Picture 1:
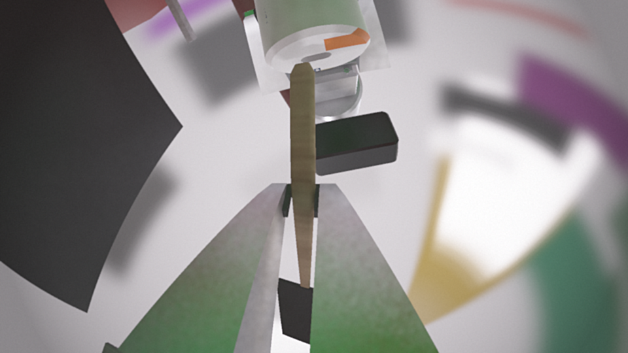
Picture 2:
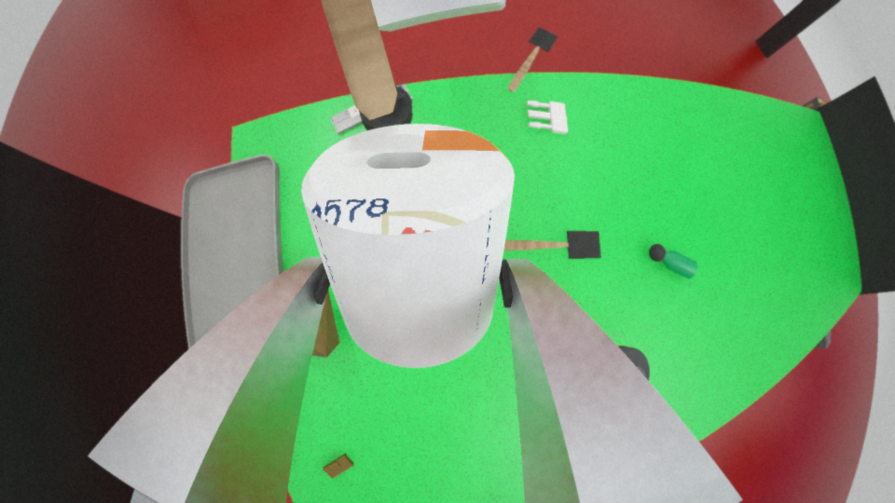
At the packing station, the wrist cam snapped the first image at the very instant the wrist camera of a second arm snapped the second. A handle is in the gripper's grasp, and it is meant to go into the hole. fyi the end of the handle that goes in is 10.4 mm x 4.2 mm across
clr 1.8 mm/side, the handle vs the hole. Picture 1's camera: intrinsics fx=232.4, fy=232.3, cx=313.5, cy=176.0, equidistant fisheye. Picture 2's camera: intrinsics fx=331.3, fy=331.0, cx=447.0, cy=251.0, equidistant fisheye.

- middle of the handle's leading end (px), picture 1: (302,63)
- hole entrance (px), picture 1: (316,57)
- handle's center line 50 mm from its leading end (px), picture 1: (303,192)
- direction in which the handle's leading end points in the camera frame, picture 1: [-0.01, -0.99, -0.15]
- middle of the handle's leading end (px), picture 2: (381,114)
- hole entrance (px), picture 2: (398,160)
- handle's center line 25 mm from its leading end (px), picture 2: (351,17)
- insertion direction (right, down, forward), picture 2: [-0.01, 0.74, 0.68]
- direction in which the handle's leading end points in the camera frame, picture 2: [0.20, 0.73, 0.66]
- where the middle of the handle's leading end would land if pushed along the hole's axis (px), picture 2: (383,138)
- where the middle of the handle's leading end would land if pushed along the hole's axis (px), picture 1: (299,50)
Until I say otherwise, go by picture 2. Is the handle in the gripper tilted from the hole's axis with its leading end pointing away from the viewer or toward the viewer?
toward
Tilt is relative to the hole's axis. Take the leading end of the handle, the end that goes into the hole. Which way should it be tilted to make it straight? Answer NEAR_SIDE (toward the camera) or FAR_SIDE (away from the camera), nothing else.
FAR_SIDE
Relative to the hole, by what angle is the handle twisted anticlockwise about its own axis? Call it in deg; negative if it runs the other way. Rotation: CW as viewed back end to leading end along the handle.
19
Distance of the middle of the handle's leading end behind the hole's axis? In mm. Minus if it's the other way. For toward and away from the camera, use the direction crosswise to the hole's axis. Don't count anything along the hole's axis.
13.4
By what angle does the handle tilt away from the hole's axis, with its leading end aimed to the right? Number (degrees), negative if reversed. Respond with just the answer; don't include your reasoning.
12
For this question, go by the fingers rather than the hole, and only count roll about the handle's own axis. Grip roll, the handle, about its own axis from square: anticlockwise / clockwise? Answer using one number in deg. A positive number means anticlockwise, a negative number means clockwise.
23
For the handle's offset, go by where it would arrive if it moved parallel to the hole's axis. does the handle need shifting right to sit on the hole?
yes
